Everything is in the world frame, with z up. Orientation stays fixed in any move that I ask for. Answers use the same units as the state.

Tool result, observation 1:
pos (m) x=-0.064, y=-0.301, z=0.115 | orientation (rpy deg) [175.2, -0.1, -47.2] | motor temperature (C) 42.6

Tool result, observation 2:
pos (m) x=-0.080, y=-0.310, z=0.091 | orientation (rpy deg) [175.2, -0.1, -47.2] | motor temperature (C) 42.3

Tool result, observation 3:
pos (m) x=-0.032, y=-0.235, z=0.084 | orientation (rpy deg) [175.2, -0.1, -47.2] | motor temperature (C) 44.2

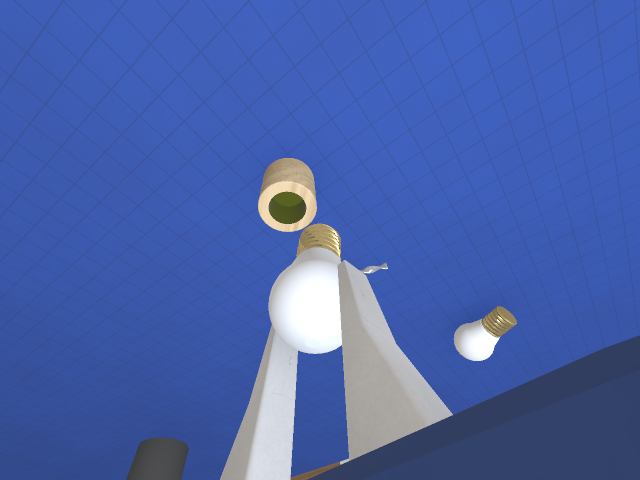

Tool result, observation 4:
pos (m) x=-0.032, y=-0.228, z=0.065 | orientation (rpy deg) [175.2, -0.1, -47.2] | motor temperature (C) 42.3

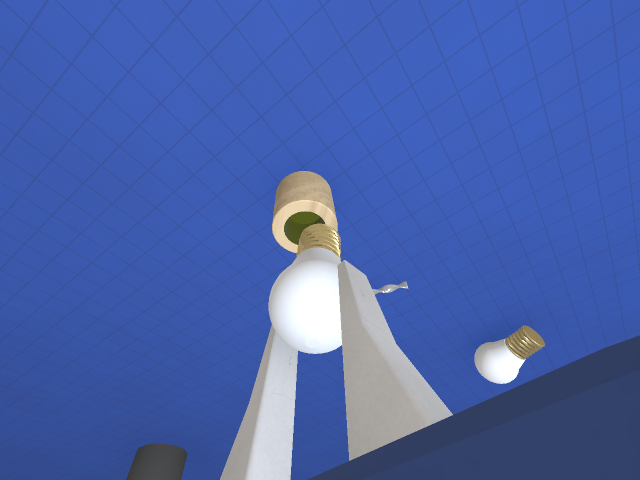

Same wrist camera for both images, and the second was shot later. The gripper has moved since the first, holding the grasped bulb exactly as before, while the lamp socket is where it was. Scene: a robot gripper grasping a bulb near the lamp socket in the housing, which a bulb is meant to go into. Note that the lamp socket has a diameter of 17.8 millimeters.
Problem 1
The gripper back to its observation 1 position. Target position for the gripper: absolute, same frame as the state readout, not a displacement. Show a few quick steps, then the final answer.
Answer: Now at x=-0.032, y=-0.228, z=0.065
Move by x=-0.032, y=-0.073, z=0.050
x: -0.032 - 0.032 = -0.064
y: -0.228 - 0.073 = -0.301
z: 0.065 + 0.050 = 0.115
=> x=-0.064, y=-0.301, z=0.115
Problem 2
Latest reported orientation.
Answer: [175.2, -0.1, -47.2]
